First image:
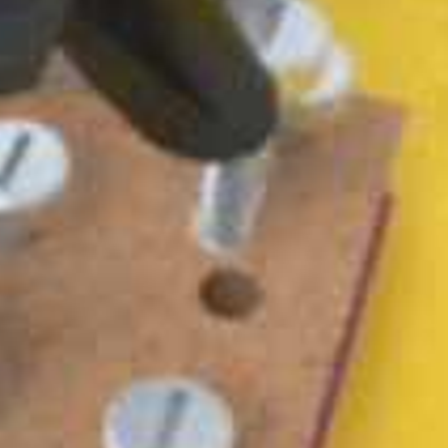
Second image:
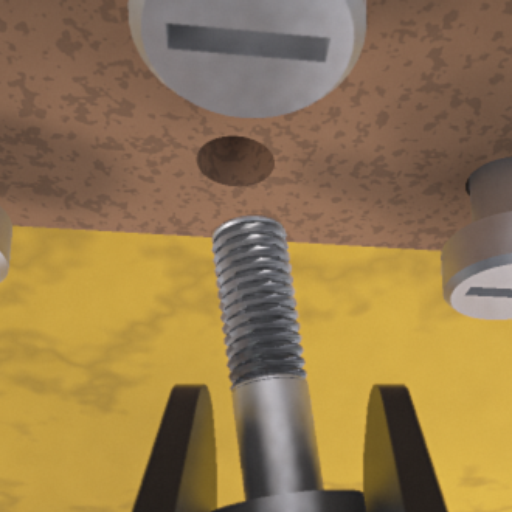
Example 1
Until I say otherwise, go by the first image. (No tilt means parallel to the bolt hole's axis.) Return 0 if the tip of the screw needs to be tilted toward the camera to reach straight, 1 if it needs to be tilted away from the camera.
1

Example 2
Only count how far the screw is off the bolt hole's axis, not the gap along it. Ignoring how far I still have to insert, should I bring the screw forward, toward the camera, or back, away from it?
I should bring it forward.

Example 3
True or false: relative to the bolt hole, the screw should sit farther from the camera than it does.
False

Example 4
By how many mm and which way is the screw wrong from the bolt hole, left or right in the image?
3.4 mm left

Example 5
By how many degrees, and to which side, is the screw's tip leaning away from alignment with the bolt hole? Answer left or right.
3 degrees, left

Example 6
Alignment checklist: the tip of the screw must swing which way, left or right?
right

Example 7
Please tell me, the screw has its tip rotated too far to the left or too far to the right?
Too far to the left.
